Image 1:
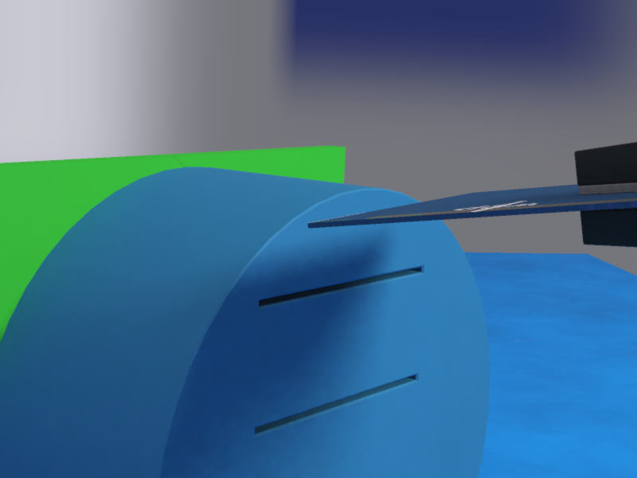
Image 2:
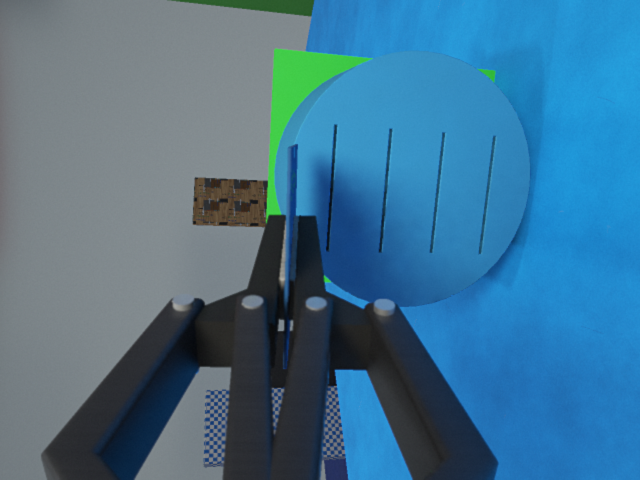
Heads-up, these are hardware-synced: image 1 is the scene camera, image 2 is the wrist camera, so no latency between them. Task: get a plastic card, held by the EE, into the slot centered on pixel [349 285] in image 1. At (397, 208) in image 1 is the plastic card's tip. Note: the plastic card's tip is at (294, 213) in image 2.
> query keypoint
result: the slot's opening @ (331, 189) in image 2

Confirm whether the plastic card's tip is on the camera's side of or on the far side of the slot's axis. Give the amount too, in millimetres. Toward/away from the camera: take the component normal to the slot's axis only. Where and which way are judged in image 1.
Camera's side, 11.8 mm

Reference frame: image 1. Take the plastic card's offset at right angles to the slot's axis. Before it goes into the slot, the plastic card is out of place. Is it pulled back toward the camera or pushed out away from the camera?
Pulled back

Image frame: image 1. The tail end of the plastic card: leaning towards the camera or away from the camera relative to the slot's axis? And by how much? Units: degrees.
Towards, 2 degrees

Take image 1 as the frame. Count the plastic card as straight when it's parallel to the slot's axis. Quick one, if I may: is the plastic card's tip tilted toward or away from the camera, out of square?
Away

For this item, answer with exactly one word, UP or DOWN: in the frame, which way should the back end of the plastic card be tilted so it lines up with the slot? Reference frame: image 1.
DOWN

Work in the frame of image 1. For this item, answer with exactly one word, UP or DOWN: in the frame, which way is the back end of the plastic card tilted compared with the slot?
UP

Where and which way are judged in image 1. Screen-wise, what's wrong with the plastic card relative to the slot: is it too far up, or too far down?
It's too far up on the screen.

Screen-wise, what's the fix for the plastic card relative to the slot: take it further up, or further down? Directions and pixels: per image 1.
Take it further down on the screen.

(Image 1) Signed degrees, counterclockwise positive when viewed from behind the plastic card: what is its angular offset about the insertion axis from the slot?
+2

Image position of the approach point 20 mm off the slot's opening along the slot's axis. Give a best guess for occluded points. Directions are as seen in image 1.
(432, 300)

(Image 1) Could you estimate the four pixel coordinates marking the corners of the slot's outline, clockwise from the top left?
(264, 299), (420, 267), (420, 273), (264, 306)

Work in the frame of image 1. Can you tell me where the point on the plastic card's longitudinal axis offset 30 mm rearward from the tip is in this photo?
(543, 198)

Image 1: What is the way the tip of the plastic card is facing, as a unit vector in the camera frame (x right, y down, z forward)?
[-0.78, 0.04, 0.62]

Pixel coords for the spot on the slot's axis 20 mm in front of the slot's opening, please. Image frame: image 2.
(342, 194)

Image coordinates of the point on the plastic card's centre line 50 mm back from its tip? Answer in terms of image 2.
(291, 235)

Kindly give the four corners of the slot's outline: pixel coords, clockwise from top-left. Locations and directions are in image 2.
(334, 127), (337, 127), (329, 248), (326, 248)

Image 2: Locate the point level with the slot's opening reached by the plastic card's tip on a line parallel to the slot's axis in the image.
(289, 207)

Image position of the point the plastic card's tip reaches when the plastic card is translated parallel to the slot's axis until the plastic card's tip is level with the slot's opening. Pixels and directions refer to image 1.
(326, 199)

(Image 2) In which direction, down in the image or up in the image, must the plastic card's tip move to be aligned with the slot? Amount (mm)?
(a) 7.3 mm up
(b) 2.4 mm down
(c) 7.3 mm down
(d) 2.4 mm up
a

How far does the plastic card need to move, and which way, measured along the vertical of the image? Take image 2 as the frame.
7.3 mm toward the top
